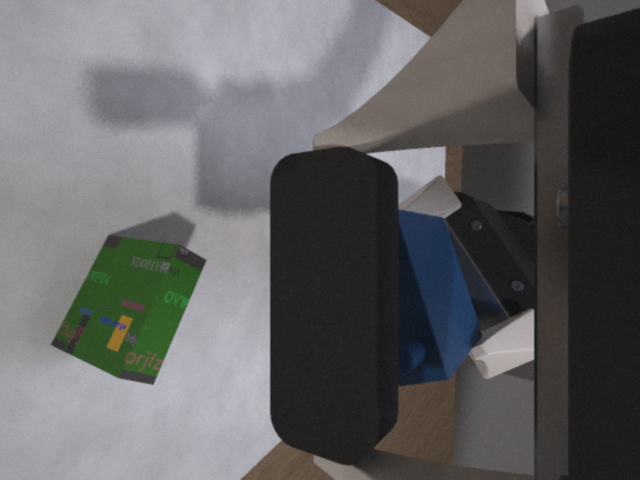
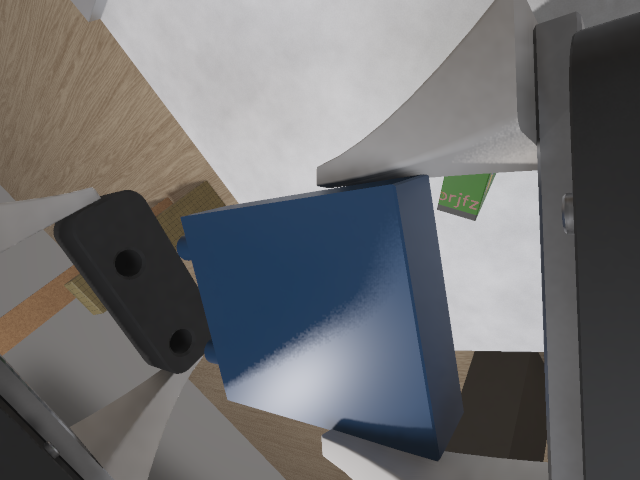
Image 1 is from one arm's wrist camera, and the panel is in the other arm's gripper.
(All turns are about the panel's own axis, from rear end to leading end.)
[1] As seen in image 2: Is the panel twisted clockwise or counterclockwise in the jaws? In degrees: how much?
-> Counterclockwise, 15 deg

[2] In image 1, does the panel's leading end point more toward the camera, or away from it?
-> Toward

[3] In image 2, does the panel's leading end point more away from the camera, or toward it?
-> Away

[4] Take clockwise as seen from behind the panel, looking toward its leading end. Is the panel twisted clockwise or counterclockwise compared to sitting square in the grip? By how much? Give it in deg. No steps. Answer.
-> Counterclockwise, 15 deg
